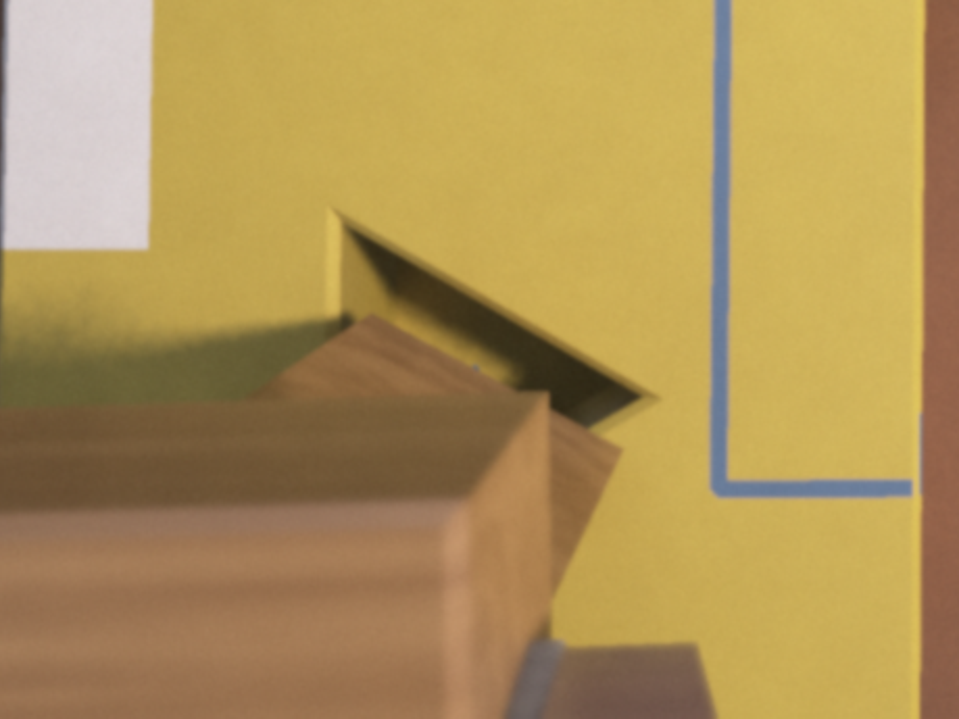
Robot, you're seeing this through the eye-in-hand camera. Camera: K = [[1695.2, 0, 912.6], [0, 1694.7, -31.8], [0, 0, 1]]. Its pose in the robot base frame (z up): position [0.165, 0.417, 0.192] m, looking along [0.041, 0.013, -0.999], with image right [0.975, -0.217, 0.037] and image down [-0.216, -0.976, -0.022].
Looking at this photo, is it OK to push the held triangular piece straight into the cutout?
Not yet. Move the held triangular piece 1.9 mm left and 5.2 mm toward the top of the picture. Then slide it straight in.

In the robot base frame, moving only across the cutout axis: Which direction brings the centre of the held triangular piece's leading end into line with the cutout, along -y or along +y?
+y

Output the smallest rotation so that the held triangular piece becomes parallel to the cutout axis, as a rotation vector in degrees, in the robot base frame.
[0, -1, 0]

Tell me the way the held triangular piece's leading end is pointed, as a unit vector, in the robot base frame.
[-0.01, 0.00, -1.00]

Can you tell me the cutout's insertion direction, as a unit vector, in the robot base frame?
[0.00, 0.00, -1.00]
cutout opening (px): (438, 399)
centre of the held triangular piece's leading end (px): (457, 454)
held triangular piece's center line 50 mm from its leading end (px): (290, 653)
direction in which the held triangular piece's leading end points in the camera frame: [-0.05, 0.02, 1.00]
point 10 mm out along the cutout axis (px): (411, 425)
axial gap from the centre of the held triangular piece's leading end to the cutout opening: 0.3 mm
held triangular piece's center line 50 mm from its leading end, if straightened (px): (283, 652)
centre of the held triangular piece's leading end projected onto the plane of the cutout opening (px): (458, 453)
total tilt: 1°
